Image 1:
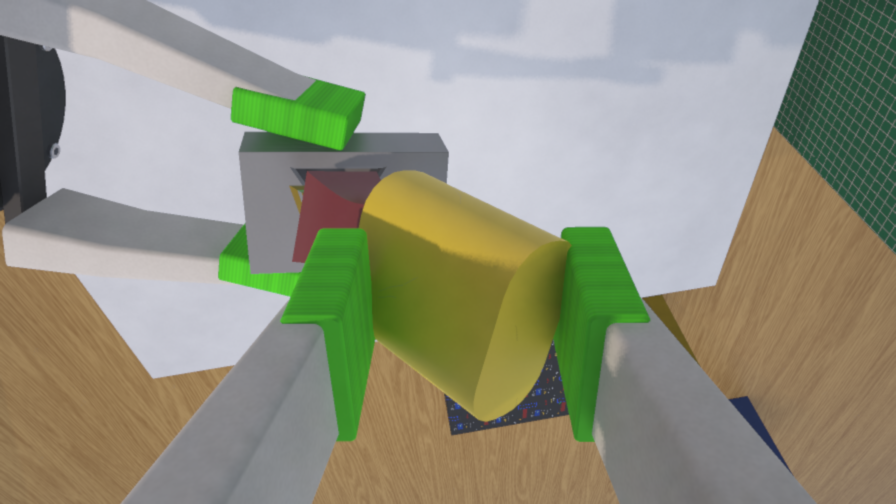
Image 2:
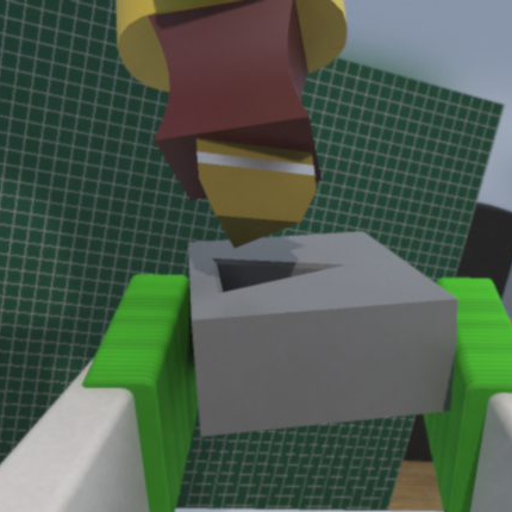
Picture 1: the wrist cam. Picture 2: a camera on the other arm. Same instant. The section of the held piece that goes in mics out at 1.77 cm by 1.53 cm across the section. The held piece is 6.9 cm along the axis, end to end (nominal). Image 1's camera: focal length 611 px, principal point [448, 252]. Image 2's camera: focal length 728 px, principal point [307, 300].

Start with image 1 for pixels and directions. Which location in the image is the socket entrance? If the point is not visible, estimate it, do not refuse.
[339, 192]
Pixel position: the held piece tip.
[309, 199]
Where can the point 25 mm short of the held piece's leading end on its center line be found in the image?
[372, 238]
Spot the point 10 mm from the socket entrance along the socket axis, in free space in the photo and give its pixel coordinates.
[340, 208]
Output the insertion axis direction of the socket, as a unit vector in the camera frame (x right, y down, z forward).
[-0.19, -0.48, 0.85]
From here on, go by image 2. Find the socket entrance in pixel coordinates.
[259, 270]
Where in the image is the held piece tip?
[250, 229]
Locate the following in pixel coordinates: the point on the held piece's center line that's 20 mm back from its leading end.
[239, 110]
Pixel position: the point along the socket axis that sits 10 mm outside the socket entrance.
[256, 208]
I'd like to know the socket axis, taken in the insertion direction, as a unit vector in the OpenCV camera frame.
[0.03, 0.96, 0.27]
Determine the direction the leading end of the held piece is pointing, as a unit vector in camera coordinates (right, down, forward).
[0.11, 0.95, -0.30]
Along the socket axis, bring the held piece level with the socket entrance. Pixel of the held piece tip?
[253, 282]
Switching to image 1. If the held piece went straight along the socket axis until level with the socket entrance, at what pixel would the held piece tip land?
[309, 186]
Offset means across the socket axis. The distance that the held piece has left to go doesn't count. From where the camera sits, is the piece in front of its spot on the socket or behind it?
in front
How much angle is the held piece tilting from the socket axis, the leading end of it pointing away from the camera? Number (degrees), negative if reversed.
-1
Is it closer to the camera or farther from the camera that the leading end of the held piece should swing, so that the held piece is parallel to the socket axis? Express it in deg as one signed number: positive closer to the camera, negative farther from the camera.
-1
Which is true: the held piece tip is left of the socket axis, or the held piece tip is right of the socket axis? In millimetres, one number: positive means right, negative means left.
-8
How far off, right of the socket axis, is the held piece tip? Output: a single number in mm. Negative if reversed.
-8
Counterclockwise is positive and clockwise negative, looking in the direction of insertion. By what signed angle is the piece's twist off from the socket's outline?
-13°
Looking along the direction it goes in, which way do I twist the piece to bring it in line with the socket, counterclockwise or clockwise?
Twist it 13° counterclockwise.
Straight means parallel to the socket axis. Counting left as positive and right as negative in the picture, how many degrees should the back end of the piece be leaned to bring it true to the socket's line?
33°
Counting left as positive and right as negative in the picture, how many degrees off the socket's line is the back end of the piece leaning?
-33°
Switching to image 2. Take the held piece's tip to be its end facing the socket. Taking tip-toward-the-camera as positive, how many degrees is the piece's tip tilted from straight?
33 degrees
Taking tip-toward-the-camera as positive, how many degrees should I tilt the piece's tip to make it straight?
-33 degrees
